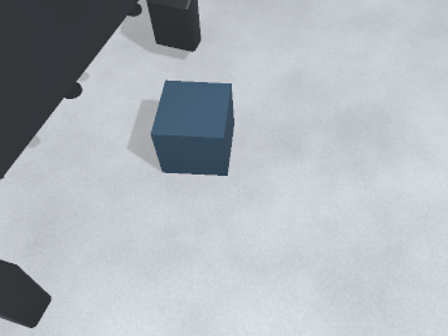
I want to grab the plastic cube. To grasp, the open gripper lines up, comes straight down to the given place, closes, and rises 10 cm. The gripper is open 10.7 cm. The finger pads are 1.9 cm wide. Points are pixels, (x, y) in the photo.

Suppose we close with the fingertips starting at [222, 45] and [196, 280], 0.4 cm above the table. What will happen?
It's held firmly, and lifts cleanly.
